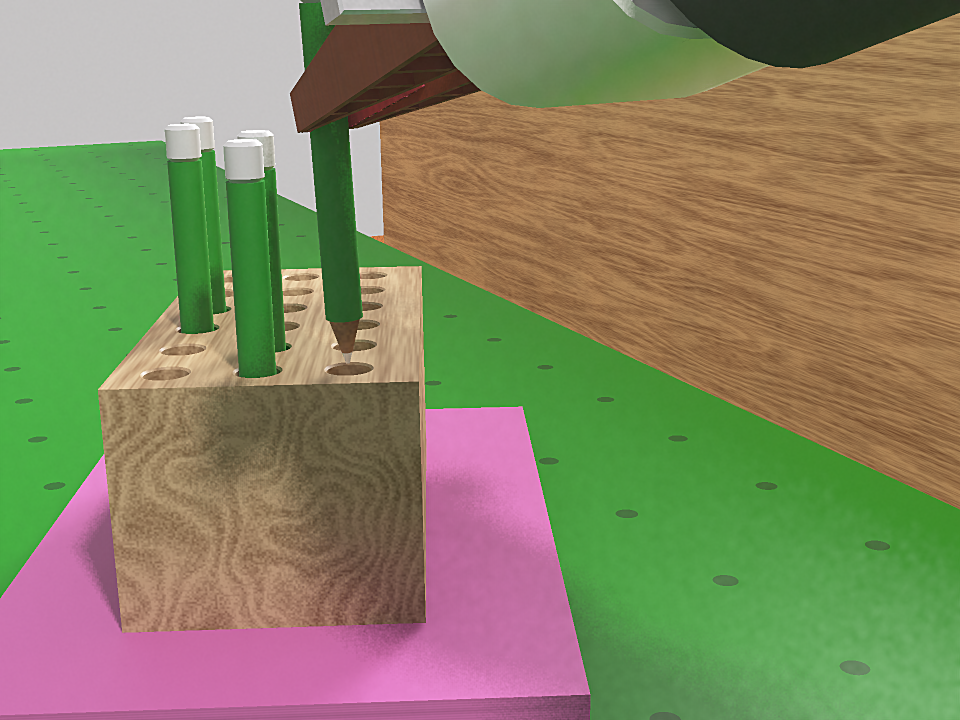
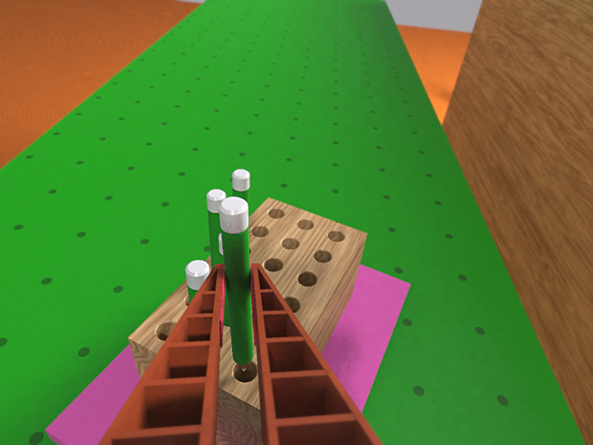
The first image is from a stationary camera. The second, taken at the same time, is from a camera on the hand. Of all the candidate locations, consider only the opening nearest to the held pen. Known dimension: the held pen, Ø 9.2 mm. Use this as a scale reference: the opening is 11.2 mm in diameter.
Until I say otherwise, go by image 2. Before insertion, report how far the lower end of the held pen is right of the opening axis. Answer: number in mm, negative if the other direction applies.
-1
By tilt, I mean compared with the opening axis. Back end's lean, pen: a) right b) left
b
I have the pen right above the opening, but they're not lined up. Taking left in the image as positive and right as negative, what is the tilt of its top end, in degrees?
2°
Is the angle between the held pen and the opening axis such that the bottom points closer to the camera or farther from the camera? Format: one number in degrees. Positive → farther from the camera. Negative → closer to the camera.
0
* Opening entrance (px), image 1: (349, 368)
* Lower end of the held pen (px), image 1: (347, 363)
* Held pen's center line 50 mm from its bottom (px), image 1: (331, 161)
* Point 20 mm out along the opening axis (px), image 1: (345, 290)
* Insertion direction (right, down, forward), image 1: [0.01, 0.96, 0.27]
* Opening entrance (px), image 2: (245, 370)
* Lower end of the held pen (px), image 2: (243, 370)
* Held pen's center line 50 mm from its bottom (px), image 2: (239, 298)
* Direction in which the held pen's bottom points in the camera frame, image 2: [-0.04, 0.77, 0.63]
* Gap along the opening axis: 2 mm
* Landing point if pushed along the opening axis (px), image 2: (243, 372)
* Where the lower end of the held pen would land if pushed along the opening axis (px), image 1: (348, 369)
